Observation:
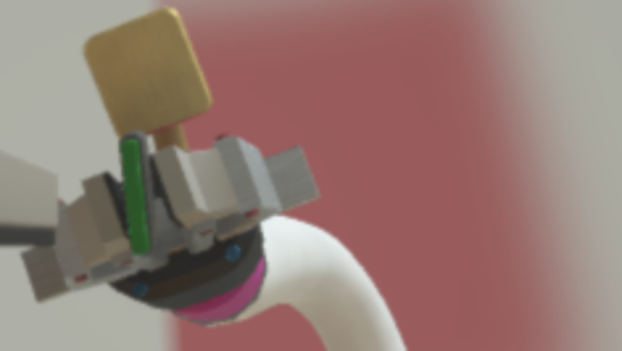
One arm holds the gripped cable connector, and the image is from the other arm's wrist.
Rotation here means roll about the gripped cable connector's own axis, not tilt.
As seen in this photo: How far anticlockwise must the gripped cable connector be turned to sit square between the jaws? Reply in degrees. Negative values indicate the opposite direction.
+15

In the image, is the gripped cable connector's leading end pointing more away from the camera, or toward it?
toward

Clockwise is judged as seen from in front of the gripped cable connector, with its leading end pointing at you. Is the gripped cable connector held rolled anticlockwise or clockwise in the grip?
clockwise

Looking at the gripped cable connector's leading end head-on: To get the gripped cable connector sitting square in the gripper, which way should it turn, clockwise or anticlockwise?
anticlockwise
